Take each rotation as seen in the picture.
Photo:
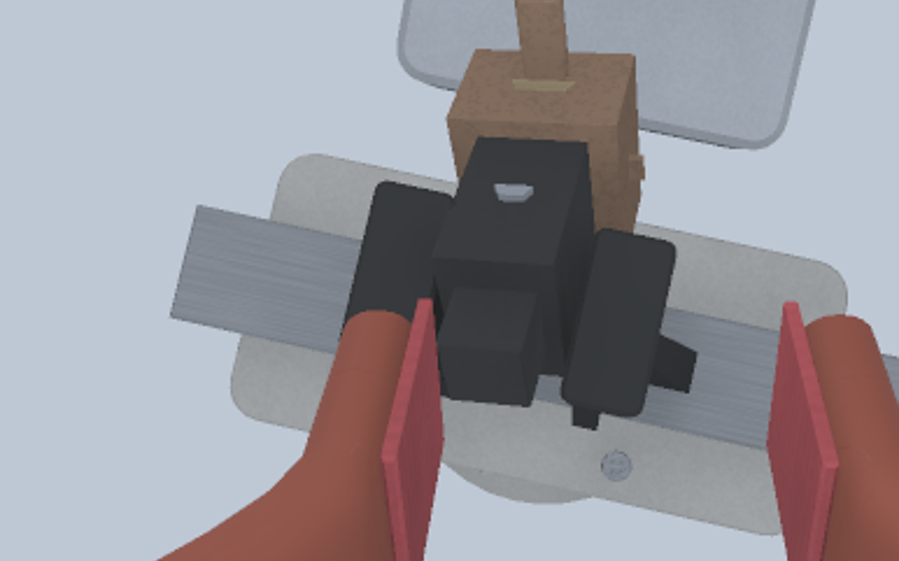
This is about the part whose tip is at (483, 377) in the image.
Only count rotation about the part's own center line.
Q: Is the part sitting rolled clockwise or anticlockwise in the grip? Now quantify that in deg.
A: anticlockwise, 12°
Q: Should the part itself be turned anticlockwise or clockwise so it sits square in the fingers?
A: clockwise
